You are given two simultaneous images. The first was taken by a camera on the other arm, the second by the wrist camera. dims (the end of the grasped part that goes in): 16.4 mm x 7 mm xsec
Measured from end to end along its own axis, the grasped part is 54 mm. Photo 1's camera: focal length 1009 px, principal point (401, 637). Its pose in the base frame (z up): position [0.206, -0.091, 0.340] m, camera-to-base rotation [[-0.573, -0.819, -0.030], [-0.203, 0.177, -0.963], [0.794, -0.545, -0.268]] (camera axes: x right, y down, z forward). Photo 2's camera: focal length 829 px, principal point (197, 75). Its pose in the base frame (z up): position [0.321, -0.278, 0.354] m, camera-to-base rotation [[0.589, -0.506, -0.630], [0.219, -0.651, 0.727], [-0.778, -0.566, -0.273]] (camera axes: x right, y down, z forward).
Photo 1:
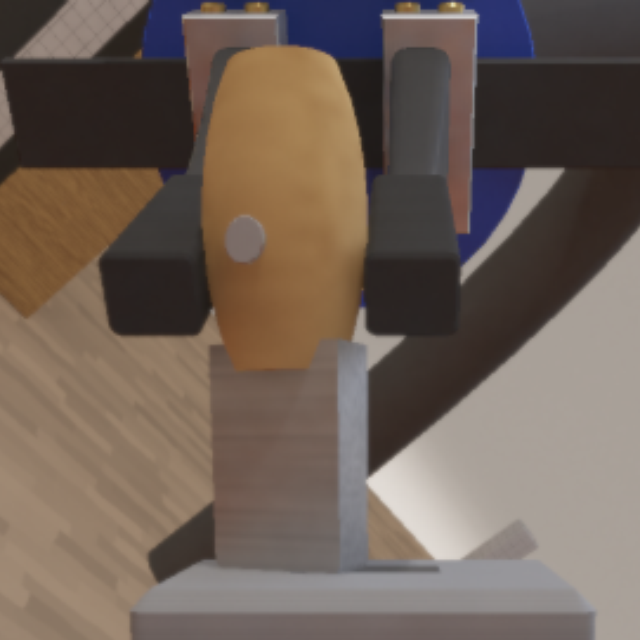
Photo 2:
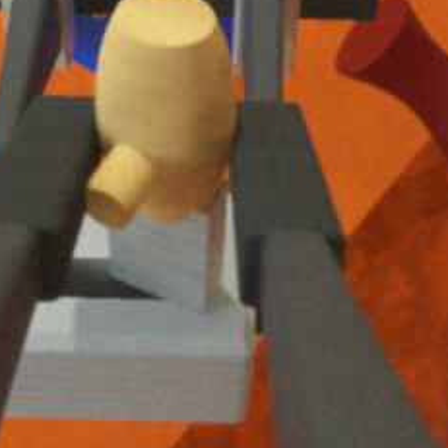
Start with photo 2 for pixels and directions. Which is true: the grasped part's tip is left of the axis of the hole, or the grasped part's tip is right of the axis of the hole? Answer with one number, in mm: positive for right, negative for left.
8.6
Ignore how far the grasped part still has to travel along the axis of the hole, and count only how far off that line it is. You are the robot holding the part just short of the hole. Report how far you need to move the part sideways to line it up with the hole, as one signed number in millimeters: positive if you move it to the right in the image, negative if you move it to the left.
-8.6 mm
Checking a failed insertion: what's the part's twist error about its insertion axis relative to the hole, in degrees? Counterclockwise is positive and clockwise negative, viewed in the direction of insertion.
-24°
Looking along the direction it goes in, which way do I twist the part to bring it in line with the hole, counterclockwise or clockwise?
Twist it 24° counterclockwise.
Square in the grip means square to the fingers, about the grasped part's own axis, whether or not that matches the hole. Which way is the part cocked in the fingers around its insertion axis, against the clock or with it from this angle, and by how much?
With the clock, 24°
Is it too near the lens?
Yes
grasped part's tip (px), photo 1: (291, 567)
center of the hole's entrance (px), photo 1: (366, 569)
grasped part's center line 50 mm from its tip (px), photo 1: (282, 105)
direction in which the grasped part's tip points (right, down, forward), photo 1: [0.00, 0.98, 0.18]
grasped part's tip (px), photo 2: (166, 280)
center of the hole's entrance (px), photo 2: (112, 278)
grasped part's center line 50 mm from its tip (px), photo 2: (165, 42)
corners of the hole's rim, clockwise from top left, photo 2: (63, 257), (166, 259), (164, 300), (56, 297)
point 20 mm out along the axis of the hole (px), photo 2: (106, 198)
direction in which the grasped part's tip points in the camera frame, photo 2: [-0.02, 0.74, 0.67]
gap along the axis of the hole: 0.2 mm
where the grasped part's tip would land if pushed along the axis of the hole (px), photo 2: (166, 280)
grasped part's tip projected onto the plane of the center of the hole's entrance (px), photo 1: (291, 568)
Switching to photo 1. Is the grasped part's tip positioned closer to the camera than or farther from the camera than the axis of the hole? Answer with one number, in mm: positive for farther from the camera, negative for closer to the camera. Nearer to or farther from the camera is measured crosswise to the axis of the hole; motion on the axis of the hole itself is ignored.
0.8
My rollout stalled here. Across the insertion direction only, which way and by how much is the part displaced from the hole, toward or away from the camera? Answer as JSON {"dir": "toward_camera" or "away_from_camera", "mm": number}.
{"dir": "away_from_camera", "mm": 0.8}
